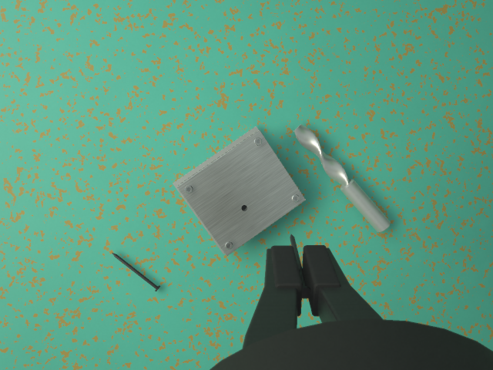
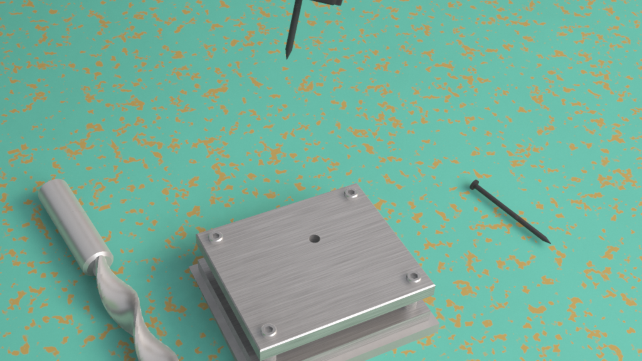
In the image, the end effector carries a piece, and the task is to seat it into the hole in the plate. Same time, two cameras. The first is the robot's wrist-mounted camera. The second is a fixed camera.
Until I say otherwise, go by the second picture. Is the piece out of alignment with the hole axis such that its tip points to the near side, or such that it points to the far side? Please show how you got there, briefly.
If it were straight, the piece would be seen about 55° from end-on
It's seen about 71° from end-on
Its back end leans 71 - 55 = 16° to the far side, so its tip points to the near side
=> Near side
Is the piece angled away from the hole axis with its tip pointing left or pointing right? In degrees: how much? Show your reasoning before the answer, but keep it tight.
Tip at (286, 59)
10 mm back along its center line: (293, 27)
If it were straight, that would be at (287, 31)
The difference has a component of 5.7 px right
At about 3.39 px/mm, that's 5.7 / 3.39 = 1.7 mm
Its back end leans asin(1.7 / 10) = 10° that way, so its tip points left
=> 10° left
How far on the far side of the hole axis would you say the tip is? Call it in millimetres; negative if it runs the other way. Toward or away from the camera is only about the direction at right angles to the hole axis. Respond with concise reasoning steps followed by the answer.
Tip at (286, 59), hole at (314, 238)
Gap along the axis ≈ 75.4 mm
Pushed straight in, it lands at (283, 233)
Its miss has a component of 4.7 px to the far side
Scale that way ≈ 2.02 px/mm
Offset = 4.7 / 2.02 = 2.3 mm
=> 2.3
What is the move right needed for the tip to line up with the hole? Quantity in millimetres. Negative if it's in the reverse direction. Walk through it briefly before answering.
Tip at (286, 59), hole at (314, 238)
Gap along the axis ≈ 75.4 mm
Pushed straight in, it lands at (283, 233)
Its miss has a component of 30.9 px left
Scale that way ≈ 2.8 px/mm
Offset = 30.9 / 2.8 = 11.0 mm
=> 11.0
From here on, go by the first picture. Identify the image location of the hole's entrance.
(244, 208)
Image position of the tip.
(291, 234)
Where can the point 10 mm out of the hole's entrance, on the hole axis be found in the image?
(246, 210)
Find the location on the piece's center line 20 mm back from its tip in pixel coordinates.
(297, 259)
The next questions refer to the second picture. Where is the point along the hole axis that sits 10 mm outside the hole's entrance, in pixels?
(315, 218)
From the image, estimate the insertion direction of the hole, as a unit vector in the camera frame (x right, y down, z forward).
[-0.04, 0.74, 0.68]
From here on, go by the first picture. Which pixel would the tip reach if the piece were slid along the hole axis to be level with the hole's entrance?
(261, 209)
